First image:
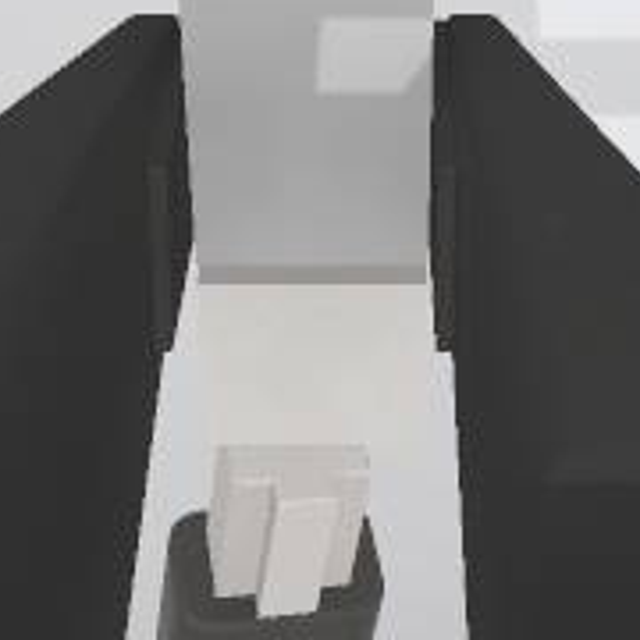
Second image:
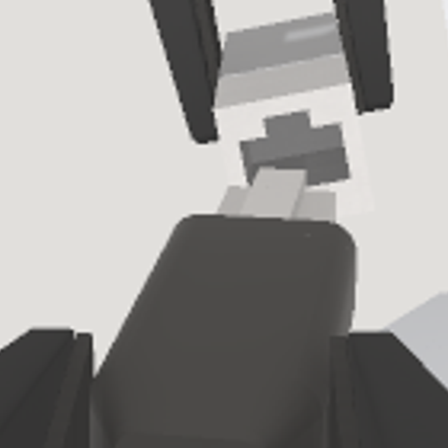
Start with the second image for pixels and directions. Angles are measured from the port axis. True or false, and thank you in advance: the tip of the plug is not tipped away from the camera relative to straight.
True
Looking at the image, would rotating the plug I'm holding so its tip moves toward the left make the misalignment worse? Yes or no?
No
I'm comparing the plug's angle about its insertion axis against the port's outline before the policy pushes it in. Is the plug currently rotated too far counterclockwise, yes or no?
No.
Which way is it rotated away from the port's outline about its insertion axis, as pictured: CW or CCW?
CW
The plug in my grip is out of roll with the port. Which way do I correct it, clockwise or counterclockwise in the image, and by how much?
Counterclockwise, by 12°.
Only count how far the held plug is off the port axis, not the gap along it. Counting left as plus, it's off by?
1.6 mm
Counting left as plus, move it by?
-1.6 mm
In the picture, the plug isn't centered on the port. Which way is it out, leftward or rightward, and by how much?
Leftward, 1.6 mm
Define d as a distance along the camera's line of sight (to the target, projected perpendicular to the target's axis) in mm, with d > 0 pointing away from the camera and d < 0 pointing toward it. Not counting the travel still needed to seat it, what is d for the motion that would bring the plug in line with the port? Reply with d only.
-2.9
